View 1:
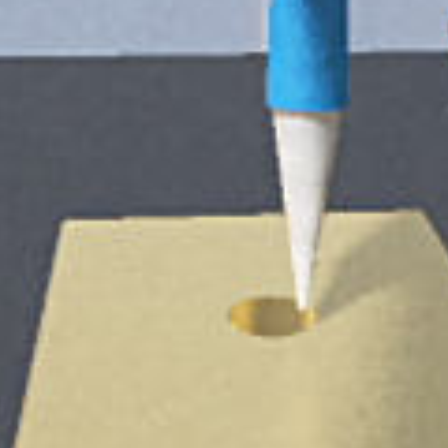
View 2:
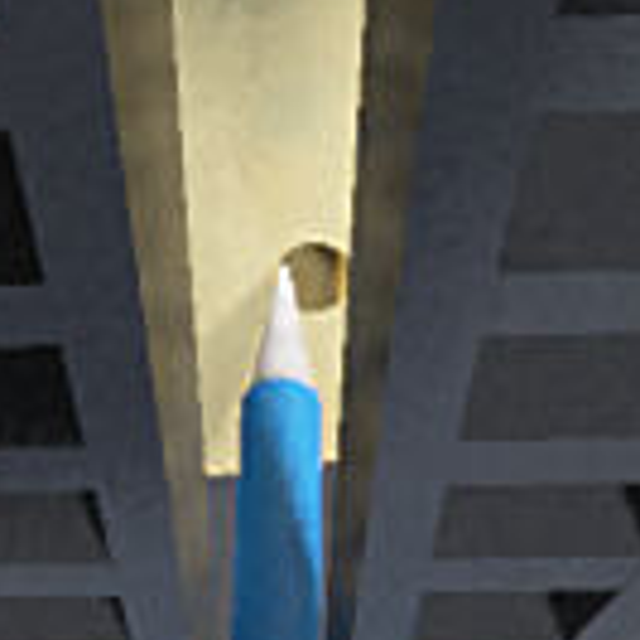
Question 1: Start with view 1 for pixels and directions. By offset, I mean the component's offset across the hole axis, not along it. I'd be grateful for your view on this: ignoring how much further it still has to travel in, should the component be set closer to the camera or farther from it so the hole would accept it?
farther
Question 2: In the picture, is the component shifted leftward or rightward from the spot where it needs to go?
It's shifted rightward.
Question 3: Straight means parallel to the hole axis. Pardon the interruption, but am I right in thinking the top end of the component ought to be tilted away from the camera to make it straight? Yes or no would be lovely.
No
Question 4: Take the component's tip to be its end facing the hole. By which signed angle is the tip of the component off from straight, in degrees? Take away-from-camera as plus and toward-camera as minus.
-8°
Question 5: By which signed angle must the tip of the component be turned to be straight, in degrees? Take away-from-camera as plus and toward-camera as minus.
+8°
